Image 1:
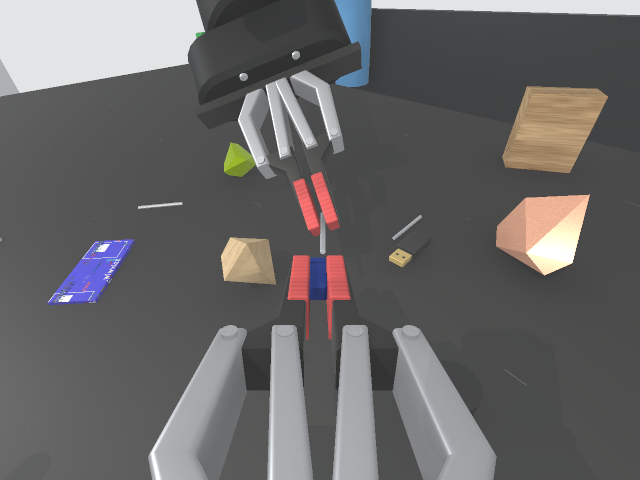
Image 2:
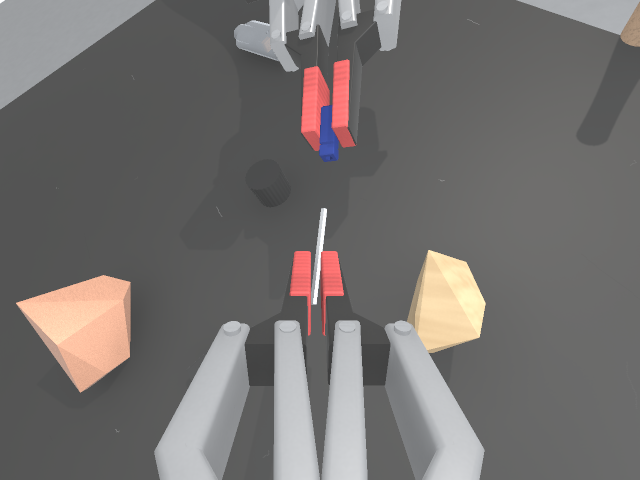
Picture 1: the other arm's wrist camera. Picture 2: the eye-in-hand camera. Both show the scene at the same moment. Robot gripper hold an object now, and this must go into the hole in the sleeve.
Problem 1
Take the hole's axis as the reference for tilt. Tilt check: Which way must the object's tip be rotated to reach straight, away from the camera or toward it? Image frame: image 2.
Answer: The tip must be rotated 8° toward the camera.
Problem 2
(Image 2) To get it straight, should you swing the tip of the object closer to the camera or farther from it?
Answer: closer
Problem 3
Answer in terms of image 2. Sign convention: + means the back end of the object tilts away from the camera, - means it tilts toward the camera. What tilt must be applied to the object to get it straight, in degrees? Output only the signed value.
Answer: +8
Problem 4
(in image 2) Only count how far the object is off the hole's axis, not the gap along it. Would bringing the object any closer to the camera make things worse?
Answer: No
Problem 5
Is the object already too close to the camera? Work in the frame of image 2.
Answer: No
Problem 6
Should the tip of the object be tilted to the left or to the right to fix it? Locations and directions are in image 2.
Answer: The tip should be tilted to the left.
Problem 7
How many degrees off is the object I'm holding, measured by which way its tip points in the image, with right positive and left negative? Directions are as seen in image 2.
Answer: 4°
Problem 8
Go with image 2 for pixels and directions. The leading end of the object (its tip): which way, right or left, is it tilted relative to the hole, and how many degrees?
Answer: Right, 4°
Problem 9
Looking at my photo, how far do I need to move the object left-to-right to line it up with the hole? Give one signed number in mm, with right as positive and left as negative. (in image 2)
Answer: +1.2 mm
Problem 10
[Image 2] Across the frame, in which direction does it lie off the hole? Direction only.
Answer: left
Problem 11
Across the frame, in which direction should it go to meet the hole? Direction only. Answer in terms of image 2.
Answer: right
